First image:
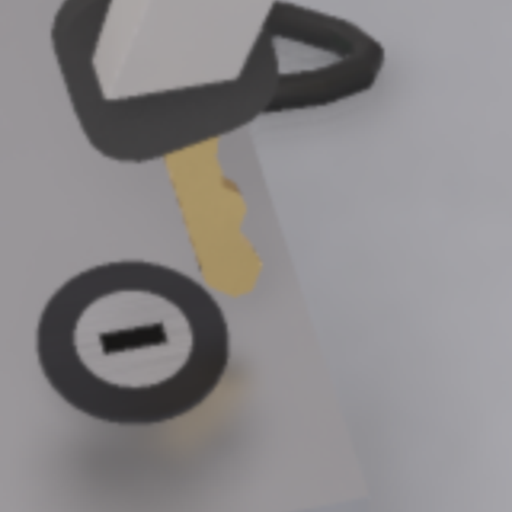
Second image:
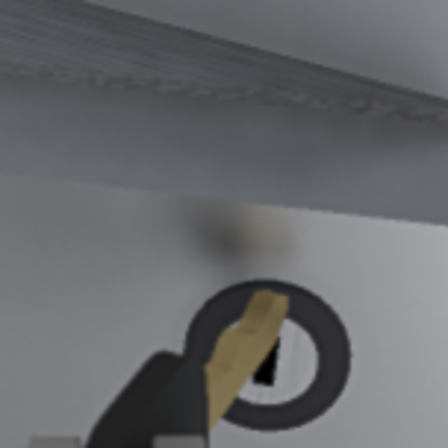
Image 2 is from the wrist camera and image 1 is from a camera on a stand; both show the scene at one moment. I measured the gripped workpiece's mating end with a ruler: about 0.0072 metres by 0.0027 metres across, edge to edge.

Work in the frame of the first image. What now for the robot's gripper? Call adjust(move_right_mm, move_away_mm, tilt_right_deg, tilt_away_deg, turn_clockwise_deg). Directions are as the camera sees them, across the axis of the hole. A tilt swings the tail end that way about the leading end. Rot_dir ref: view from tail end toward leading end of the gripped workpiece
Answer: adjust(-11.8, -3.1, 16, -14, 3)
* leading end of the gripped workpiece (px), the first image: (240, 287)
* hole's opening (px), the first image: (133, 338)
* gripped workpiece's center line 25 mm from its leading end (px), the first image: (186, 118)
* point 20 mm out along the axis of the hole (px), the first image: (137, 237)
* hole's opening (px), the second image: (266, 360)
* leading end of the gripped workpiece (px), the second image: (276, 300)
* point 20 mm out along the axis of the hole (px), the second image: (251, 439)
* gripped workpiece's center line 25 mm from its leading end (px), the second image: (184, 423)
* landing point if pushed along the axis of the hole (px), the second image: (281, 276)
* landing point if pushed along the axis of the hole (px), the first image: (237, 323)
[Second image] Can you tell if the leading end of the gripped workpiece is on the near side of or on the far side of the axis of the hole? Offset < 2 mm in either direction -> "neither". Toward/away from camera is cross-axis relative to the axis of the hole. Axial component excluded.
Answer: near side
